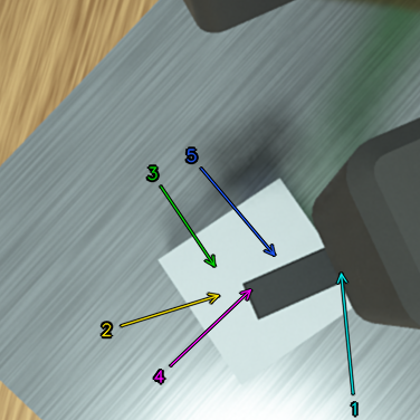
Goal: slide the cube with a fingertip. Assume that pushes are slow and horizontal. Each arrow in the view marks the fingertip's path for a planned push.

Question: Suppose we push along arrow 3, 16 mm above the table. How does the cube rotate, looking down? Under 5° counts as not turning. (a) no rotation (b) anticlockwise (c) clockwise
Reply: b
